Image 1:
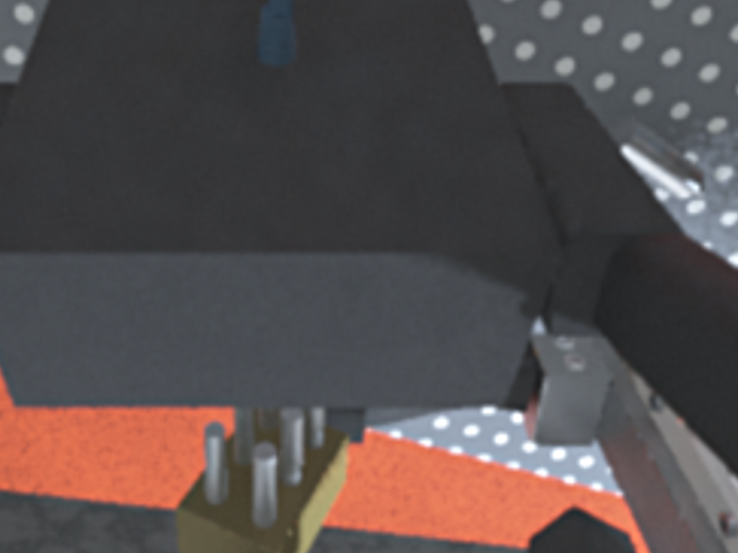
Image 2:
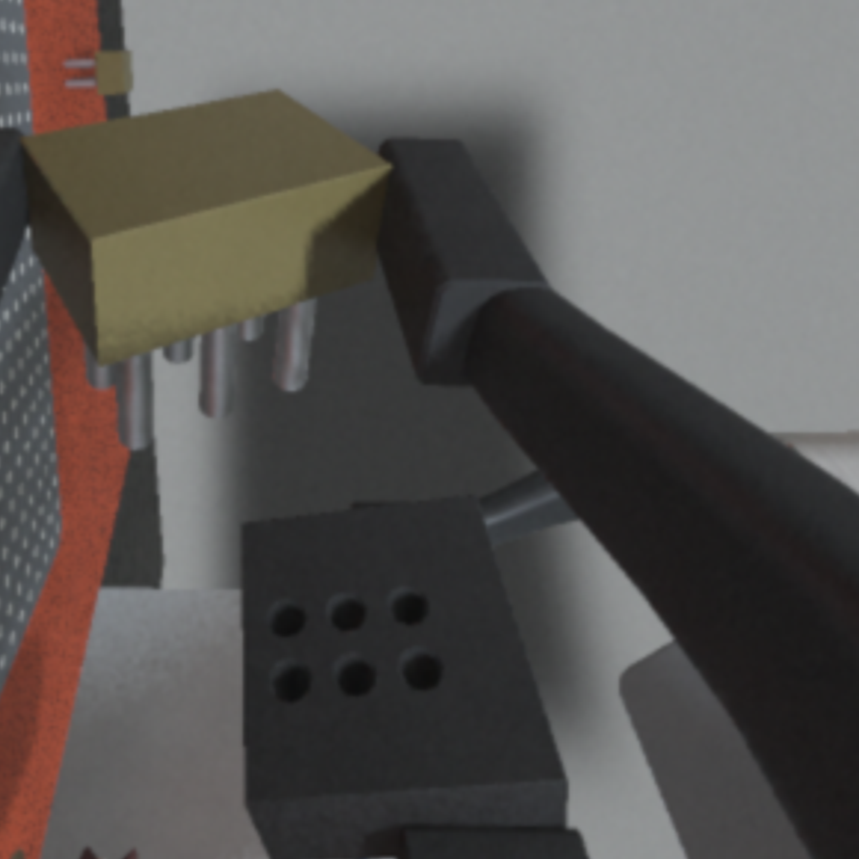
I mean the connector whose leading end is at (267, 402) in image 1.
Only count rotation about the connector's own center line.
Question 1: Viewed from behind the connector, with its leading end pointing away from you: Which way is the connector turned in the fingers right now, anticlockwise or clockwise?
Anticlockwise
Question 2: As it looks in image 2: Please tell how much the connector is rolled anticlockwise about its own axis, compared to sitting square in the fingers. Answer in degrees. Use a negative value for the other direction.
28
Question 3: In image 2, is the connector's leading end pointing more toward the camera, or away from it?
Away
